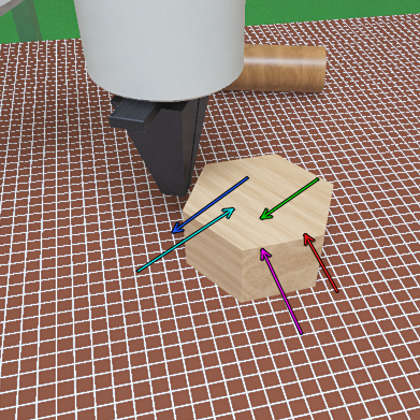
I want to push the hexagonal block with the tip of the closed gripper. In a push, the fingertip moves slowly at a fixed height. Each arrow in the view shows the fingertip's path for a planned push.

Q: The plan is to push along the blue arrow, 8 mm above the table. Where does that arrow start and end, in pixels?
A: From (247, 177) to (173, 231)

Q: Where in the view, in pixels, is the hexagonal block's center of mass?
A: (259, 224)

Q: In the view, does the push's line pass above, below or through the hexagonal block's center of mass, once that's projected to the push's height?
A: Above it

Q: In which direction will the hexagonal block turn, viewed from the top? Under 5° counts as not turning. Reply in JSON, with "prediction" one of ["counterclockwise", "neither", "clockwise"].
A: {"prediction": "counterclockwise"}
